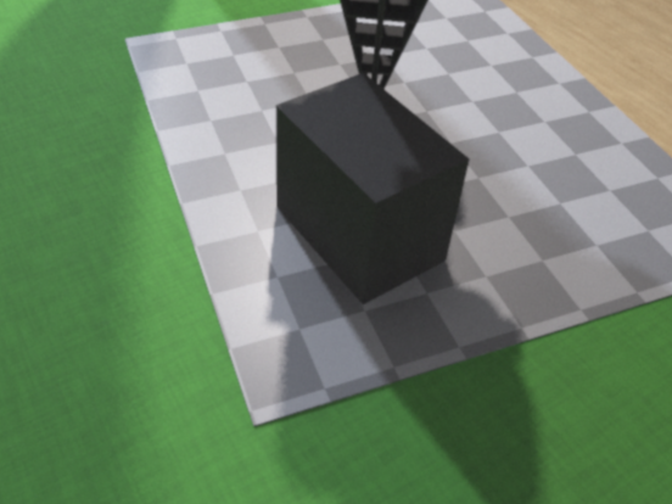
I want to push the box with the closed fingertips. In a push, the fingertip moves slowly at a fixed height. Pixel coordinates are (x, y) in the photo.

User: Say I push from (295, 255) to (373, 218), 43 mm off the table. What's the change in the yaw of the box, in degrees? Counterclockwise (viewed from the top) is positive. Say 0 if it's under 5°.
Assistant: 22
